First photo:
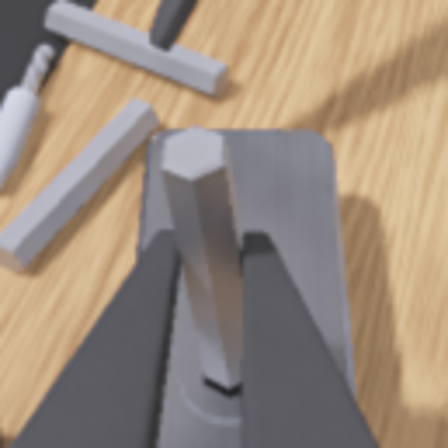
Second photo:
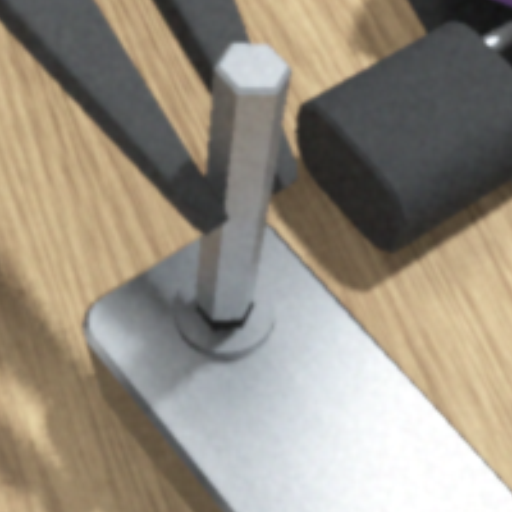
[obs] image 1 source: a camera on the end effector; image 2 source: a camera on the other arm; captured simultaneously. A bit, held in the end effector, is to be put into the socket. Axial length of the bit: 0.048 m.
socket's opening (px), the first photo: (230, 371)
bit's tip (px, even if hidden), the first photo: (230, 363)
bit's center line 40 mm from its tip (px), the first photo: (201, 192)
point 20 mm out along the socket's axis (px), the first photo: (231, 296)
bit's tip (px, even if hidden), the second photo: (224, 299)
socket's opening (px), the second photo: (225, 307)
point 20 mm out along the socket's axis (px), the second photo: (223, 234)
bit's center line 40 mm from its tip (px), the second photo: (247, 115)
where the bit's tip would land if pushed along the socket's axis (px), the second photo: (224, 307)
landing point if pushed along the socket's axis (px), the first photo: (230, 371)
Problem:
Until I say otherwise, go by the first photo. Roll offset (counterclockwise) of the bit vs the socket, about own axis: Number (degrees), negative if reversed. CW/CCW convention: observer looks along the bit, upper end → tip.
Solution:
-1
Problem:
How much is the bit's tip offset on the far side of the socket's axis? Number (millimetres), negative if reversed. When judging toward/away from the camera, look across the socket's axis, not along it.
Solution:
0.0
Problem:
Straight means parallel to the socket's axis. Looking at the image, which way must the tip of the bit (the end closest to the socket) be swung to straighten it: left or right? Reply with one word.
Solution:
left
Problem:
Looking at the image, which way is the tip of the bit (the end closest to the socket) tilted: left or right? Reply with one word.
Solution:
right
